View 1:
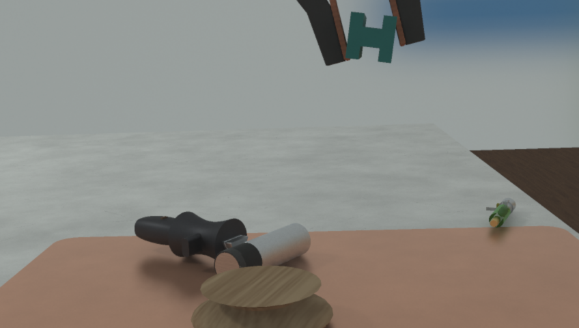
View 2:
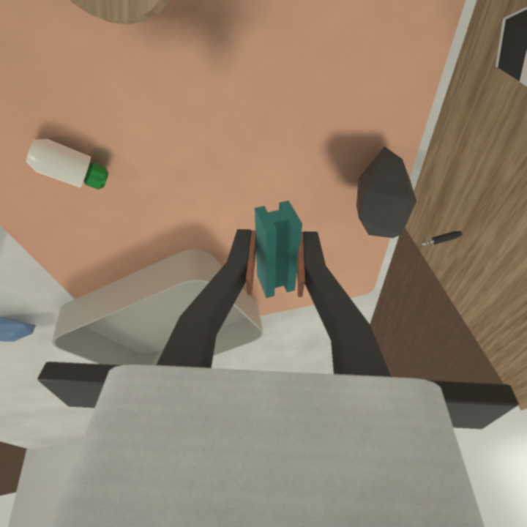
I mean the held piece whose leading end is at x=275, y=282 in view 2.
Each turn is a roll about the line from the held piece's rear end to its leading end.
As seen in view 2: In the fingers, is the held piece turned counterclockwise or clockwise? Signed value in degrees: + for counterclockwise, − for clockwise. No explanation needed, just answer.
21.2
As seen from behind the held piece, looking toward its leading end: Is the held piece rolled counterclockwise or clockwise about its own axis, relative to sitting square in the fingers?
counterclockwise
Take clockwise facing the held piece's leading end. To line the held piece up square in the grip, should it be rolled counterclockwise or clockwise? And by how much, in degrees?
21.2° counterclockwise
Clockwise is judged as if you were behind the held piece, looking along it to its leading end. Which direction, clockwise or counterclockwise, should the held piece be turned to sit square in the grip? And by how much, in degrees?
21.2° clockwise
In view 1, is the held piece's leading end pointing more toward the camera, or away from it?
toward
